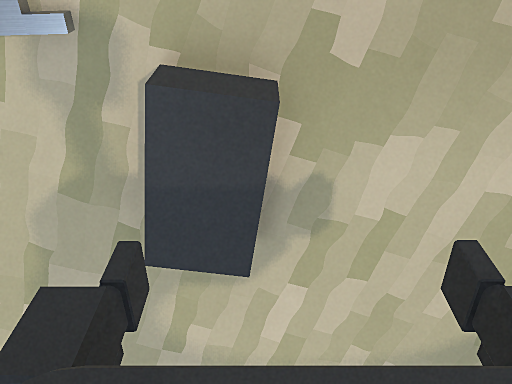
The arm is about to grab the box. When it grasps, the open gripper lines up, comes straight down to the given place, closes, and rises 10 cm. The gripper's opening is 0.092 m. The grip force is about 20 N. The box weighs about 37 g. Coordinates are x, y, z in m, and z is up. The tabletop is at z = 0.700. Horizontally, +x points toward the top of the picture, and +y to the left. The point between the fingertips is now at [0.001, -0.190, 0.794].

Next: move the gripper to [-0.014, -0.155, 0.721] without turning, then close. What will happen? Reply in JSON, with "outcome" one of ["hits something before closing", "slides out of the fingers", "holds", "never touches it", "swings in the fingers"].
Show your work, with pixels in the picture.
Open fingertips: [111, 187] and [306, 186]
Their height above the table: 0.021 m
Way in: clear.
The fingers overlap it by 0.008 m from their tips.
Width at the pads: 0.056 m
Once gripped, the pads press on it about 10° from head-on.
Weight: about 37 g
Center of mass: [207, 177], 0.001 m horizontally from the middle of where it's gripped
The pads can hold that.
Answer: {"outcome": "holds"}
